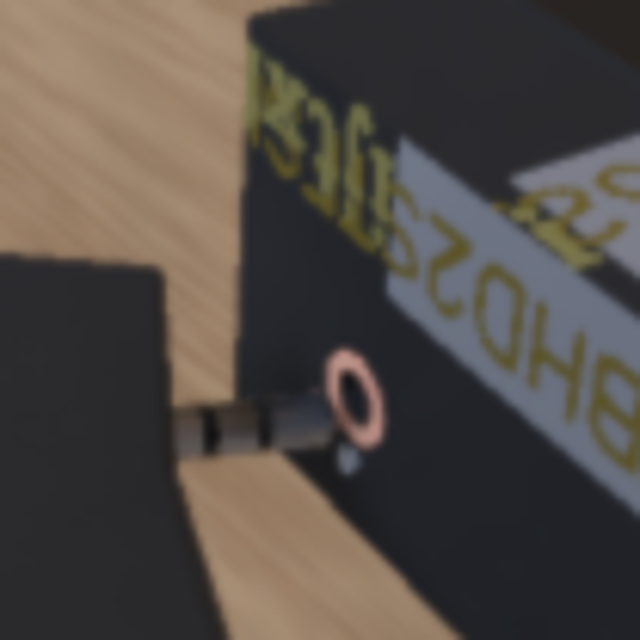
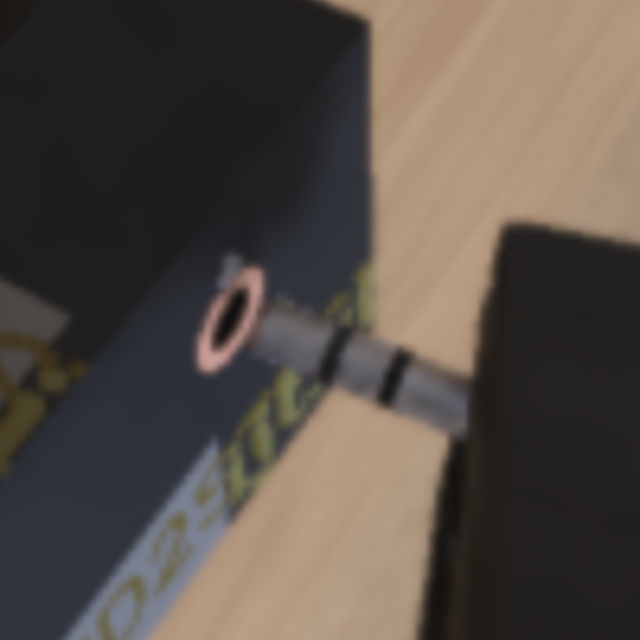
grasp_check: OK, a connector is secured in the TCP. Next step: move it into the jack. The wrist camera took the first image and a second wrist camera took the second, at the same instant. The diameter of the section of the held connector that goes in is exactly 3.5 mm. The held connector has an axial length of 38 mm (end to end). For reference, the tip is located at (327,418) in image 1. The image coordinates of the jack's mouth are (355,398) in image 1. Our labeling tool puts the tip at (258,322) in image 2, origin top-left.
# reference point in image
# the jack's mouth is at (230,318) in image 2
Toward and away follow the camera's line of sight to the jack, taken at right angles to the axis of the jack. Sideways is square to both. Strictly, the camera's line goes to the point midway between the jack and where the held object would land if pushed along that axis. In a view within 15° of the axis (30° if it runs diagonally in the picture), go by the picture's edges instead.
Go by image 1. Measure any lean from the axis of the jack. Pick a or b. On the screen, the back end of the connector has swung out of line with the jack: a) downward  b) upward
b
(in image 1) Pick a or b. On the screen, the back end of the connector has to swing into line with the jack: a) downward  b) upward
a
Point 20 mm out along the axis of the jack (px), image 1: (58,489)
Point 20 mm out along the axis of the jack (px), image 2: (544,482)
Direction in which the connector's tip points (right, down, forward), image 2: [-0.92, -0.38, 0.09]
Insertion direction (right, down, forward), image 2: [-0.85, -0.45, 0.27]
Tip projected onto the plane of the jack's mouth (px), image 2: (230,307)
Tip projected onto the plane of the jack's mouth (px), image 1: (353,409)
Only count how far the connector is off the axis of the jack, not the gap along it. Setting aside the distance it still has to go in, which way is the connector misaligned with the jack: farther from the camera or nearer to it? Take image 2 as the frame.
Nearer
